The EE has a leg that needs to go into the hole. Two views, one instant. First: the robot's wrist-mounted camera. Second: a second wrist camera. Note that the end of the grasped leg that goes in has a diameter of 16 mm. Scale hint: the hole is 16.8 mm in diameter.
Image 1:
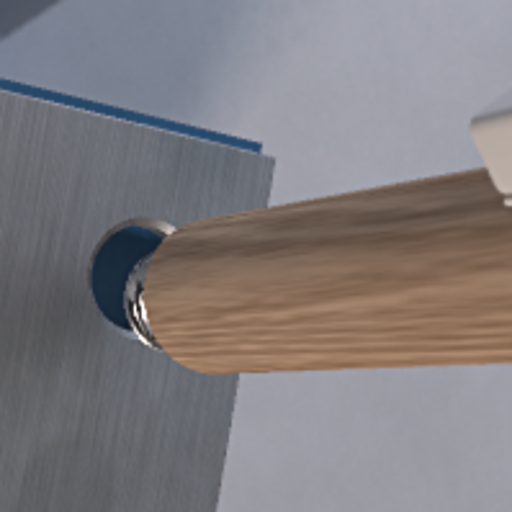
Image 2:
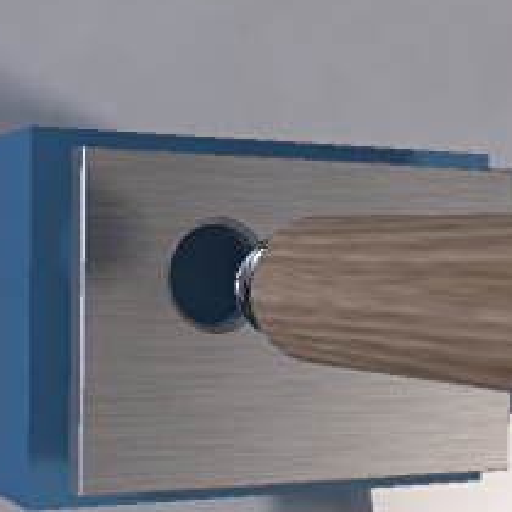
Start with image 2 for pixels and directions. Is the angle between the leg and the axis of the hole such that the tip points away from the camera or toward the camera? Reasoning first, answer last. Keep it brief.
If it were straight, the leg would be seen about 29° from end-on
It's seen about 25° from end-on
Its tail end leans 29 - 25 = 4° toward the camera, so its tip points away from the camera
Answer: away
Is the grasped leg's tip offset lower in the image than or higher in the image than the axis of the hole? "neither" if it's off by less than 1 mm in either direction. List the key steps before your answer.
Tip at [280, 287], hole at [218, 275]
Gap along the axis ≈ 14.7 mm
Pushed straight in, it lands at [236, 286]
Its miss has a component of 10.6 px down in the image
Scale that way ≈ 6.13 px/mm
Offset = 10.6 / 6.13 = 1.7 mm
Answer: lower
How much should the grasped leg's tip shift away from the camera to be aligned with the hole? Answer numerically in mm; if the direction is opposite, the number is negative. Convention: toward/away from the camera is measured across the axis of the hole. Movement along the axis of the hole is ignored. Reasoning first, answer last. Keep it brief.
Image 2: tip at [280, 287], hole at [218, 275]
Image 1: tip at [171, 300], hole at [143, 278]
Let g be the gap along the axis, d the offset away from image 2's camera, and s the offset downward in image 2
s ≈ 1.7 mm
In image 2 it looks 9.5 mm out along the axis: 0.45 g + 0.89 d - 0.01 s = 9.5
In image 1 it looks 3.0 mm across the axis (down is positive): 0.99 d - 0.14 s = 3.0
Solving: g = 14.7 mm, d = 3.3 mm
Answer: -3.3
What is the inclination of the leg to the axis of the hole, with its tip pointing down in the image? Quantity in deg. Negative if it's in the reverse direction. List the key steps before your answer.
Tip at [280, 287]
50 mm back along its center line: [459, 299]
If it were straight, that would be at [488, 292]
The difference has a component of 7.3 px down in the image
At about 8.51 px/mm, that's 7.3 / 8.51 = 0.9 mm
Its tail end leans asin(0.9 / 50) = 1° that way, so its tip points up in the image
Answer: -1
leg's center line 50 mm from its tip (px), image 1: [369, 279]
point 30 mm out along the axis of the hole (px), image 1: [237, 283]
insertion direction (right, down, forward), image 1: [-0.36, 0.00, 0.93]
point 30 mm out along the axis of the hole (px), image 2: [313, 276]
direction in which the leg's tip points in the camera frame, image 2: [-0.33, -0.06, 0.94]
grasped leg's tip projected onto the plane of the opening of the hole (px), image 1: [130, 297]
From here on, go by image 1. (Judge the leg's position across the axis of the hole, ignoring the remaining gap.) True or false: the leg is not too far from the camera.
True
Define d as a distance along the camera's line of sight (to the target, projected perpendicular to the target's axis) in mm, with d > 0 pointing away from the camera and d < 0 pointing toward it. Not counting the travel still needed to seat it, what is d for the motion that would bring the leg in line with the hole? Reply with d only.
2.1
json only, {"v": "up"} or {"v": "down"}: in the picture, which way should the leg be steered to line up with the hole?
{"v": "up"}
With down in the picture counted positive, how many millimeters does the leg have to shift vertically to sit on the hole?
-3.1 mm
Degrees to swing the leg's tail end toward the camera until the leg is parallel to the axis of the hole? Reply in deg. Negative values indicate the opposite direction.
0
